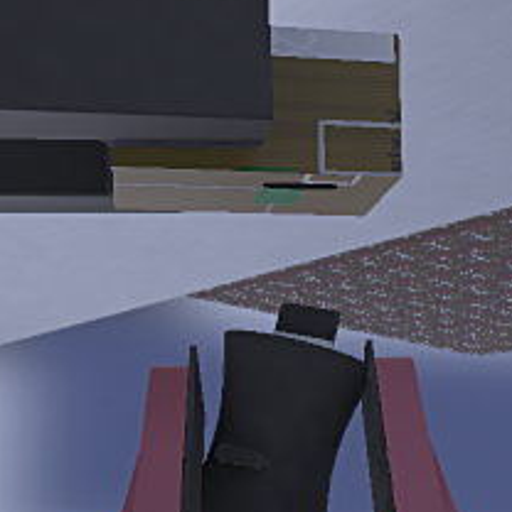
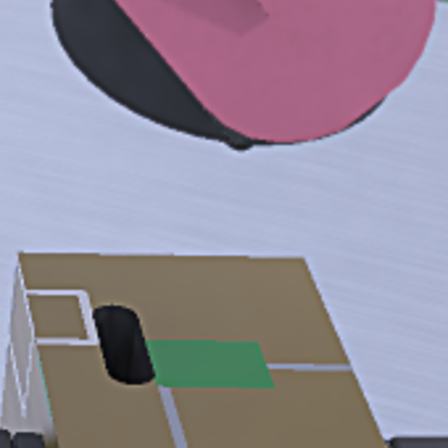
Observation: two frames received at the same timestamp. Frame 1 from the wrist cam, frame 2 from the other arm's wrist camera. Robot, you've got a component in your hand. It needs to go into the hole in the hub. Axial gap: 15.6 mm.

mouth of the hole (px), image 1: (300, 186)

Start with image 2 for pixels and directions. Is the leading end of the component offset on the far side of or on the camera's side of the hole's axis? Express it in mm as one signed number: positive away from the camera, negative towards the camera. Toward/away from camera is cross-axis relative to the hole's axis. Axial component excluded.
2.6

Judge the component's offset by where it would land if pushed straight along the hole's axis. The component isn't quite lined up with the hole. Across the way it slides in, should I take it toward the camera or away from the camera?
toward
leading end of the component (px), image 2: (203, 110)
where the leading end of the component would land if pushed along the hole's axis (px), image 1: (309, 194)
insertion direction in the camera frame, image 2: [-0.01, 0.84, 0.54]
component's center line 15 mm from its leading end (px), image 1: (283, 414)

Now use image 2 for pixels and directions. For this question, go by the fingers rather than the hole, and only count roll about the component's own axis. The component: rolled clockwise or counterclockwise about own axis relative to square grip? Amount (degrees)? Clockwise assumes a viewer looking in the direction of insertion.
22 deg counterclockwise

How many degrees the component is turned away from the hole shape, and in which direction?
32° counterclockwise
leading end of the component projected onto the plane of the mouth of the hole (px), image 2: (172, 329)
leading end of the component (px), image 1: (311, 307)
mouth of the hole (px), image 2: (122, 343)
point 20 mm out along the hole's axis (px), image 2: (160, 55)

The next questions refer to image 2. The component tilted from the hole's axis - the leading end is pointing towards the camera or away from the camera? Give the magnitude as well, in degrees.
16 deg away

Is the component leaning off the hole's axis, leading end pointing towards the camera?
no
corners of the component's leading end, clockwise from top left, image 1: (281, 301), (337, 310), (341, 314), (286, 305)
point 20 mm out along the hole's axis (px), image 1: (302, 336)

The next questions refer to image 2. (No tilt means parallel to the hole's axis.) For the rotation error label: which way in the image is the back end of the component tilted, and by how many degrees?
Right, 3°

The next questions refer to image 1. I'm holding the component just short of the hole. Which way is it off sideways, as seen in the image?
Right.
